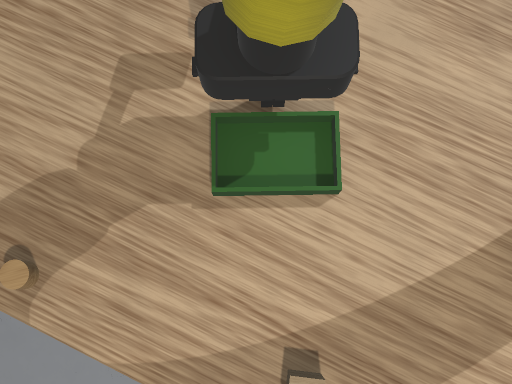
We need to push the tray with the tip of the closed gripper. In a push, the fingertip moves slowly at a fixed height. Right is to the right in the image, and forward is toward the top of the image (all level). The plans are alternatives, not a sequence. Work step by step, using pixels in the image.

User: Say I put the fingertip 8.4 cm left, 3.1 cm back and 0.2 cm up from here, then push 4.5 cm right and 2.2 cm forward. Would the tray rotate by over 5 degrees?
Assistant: Center of mass: (275, 155)
Path: (183, 129) to (231, 106)
Looking along the push, its line passes 5.8 cm left of the center of mass.
Pushing on the left turns it clockwise.
Answer: Yes.

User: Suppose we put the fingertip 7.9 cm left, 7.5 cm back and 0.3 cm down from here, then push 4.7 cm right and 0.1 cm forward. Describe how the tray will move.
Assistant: Center of mass: (275, 155)
Path: (188, 176) to (238, 175)
Looking along the push, its line passes 2.0 cm right of the center of mass.
Pushing on the right turns it counterclockwise.
Answer: It slides, and turns counterclockwise by about 5° (seen from above).

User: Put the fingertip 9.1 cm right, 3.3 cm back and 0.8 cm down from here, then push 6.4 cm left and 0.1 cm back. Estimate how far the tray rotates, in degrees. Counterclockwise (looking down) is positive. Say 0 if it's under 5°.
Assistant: Center of mass: (275, 155)
Path: (368, 134) to (301, 135)
Looking along the push, its line passes 2.0 cm right of the center of mass.
Pushing on the right turns it counterclockwise.
Answer: 7
